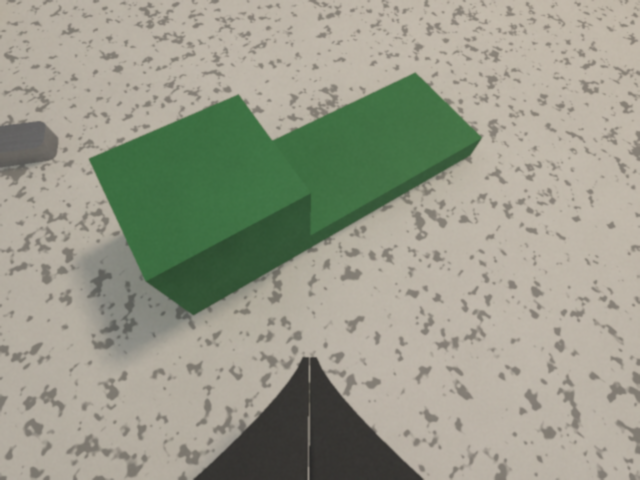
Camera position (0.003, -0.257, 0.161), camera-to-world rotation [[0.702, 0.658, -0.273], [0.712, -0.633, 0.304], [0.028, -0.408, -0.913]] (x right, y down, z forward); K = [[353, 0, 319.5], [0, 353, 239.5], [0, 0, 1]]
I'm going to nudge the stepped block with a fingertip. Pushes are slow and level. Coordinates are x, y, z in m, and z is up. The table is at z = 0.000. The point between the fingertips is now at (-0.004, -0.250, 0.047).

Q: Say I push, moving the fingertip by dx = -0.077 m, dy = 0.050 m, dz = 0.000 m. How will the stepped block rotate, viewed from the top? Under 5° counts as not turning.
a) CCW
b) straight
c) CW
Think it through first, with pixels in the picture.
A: The push goes from (309, 363) to (267, 132).
In the picture, it goes mostly up.
The center of mass is at (273, 187). Projected to the push's height, it's at (267, 151).
The push's line passes through the center of mass.
Pushing up, through the center of mass, slides it with almost no turn.
Answer: b

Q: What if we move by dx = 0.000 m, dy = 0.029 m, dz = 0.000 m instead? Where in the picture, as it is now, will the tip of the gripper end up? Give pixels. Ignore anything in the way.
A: (372, 299)

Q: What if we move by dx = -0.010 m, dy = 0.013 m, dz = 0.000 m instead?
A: (318, 311)

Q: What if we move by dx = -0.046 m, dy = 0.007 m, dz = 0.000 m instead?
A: (233, 249)
